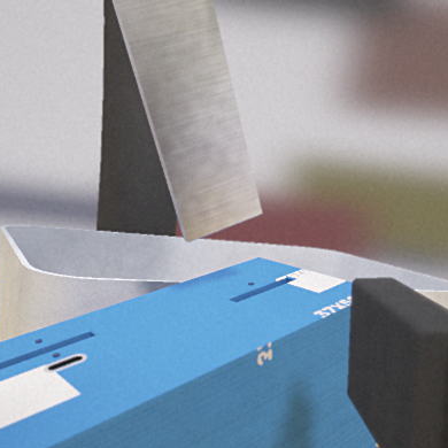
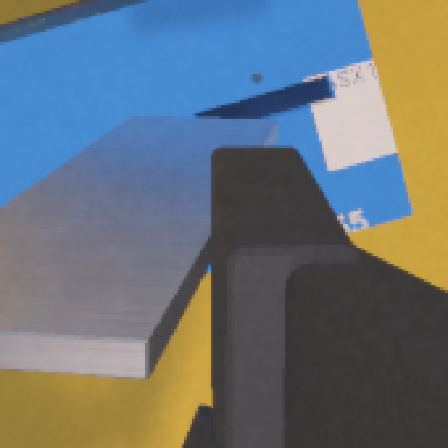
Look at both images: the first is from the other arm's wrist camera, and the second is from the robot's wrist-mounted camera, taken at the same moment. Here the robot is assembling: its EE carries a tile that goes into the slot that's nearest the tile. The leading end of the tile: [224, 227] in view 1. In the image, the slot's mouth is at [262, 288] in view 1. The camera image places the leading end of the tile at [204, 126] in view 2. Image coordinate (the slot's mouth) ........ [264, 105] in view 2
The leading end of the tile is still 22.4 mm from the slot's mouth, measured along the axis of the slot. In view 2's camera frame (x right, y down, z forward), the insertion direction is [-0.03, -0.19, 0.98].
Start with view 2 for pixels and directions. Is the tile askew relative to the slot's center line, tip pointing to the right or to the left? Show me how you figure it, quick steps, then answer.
Tip at [204, 126]
50 mm back along its center line: [136, 197]
If it were straight, that would be at [216, 199]
The difference has a component of 79.7 px to the left
At about 8.05 px/mm, that's 79.7 / 8.05 = 9.9 mm
Its tail end leans asin(9.9 / 50) = 11° that way, so its tip points to the right
Answer: right
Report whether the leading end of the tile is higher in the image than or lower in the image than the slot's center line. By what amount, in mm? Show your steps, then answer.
Tip at [204, 126], slot at [264, 105]
Gap along the axis ≈ 22.4 mm
Pushed straight in, it lands at [201, 105]
Its miss has a component of 0.5 px toward the top of the picture
Scale that way ≈ 5.1 px/mm
Offset = 0.5 / 5.1 = 0.1 mm
Answer: higher, 0.1 mm
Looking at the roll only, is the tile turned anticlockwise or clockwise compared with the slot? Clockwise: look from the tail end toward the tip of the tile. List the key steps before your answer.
Across its tip, its midline runs from [132, 124] to [278, 128]
Matched to the slot, that would run from [135, 144] to [275, 108]
So it's rolled about 16° clockwise
Answer: clockwise
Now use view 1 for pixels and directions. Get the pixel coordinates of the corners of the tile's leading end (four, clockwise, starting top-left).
[184, 240], [257, 212], [262, 213], [188, 243]
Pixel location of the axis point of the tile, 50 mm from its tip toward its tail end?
[178, 54]
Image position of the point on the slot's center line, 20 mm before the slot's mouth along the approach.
[260, 228]
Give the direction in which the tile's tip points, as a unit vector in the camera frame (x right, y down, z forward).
[0.24, 0.89, 0.39]
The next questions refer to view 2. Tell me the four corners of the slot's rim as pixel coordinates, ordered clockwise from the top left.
[195, 114], [327, 75], [333, 97], [201, 135]
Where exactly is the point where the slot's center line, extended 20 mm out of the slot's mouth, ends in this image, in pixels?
[274, 124]
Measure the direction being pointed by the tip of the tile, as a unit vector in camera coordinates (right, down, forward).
[0.16, -0.18, 0.97]
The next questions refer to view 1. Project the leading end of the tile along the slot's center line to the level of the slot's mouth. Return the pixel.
[228, 295]
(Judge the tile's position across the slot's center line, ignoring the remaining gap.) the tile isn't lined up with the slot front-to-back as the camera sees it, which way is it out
forward, toward the camera
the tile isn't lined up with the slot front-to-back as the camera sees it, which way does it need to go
back, away from the camera
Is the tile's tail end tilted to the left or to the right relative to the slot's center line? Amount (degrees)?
left, 10 degrees
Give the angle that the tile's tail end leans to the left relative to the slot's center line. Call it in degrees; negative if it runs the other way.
10
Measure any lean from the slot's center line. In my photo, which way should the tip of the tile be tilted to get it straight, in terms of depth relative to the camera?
Toward the camera
